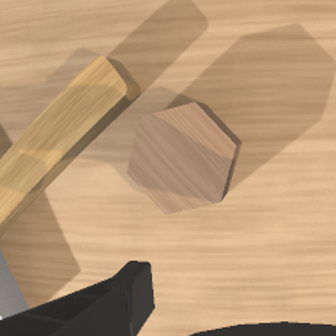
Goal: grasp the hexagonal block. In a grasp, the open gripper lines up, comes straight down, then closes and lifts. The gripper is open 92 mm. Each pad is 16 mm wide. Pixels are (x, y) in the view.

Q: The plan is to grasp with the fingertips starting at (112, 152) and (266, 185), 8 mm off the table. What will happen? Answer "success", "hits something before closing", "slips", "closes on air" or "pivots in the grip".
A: success
